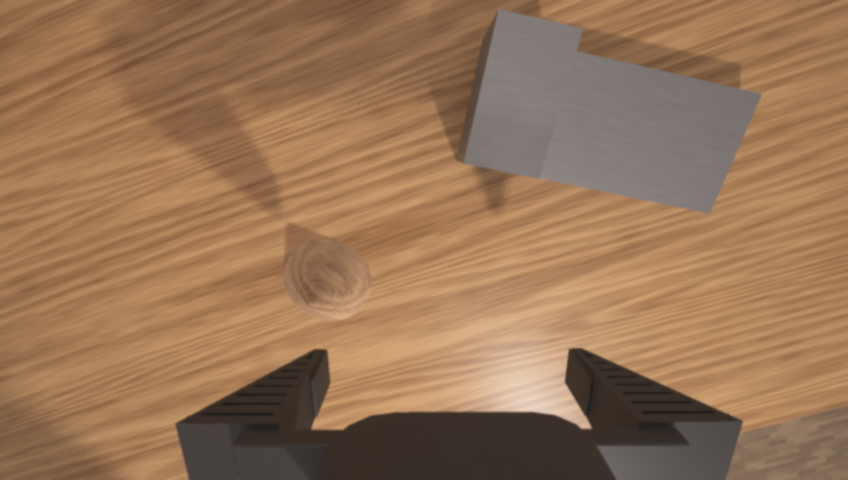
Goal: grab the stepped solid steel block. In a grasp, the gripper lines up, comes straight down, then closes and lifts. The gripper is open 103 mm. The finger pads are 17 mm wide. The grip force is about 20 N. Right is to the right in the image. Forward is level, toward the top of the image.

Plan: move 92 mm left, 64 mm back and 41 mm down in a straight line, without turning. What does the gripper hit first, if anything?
Nothing
